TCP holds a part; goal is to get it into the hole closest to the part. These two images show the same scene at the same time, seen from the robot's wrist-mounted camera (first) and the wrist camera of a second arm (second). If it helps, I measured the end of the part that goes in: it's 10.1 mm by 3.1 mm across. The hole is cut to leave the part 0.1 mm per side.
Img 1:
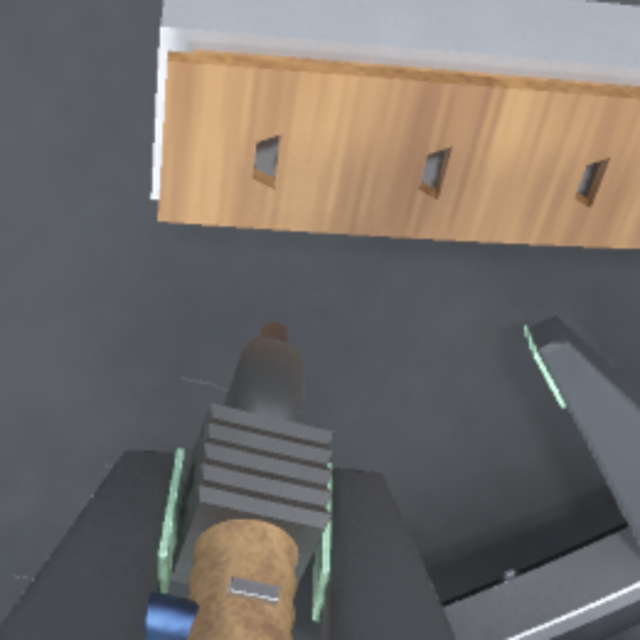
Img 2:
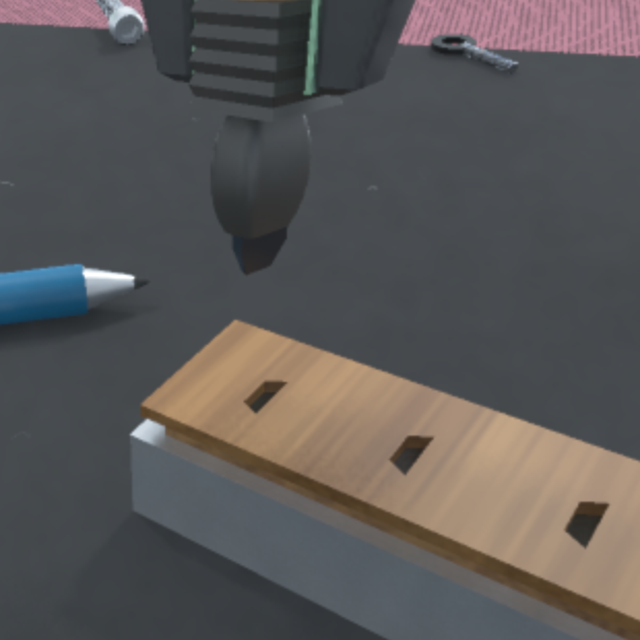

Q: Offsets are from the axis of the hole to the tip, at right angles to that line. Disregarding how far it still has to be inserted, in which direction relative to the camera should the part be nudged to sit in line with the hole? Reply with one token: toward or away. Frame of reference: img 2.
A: away

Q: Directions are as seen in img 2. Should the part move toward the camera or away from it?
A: away

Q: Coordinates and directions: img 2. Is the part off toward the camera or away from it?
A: toward

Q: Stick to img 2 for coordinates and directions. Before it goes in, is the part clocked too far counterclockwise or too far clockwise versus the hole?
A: clockwise

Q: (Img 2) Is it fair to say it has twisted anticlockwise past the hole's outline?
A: No

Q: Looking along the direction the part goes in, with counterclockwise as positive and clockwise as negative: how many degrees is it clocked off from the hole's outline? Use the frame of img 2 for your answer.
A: -9°

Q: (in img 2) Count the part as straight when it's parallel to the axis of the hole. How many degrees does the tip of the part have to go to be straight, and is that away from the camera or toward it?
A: 11°, away from the camera

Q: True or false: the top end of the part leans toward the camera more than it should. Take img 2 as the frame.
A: False

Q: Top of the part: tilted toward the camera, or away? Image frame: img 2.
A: Away

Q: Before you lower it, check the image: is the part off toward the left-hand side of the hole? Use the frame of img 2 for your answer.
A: Yes

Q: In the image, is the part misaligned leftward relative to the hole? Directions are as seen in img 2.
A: Yes

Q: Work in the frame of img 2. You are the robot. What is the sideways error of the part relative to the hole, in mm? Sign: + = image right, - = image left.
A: -3 mm
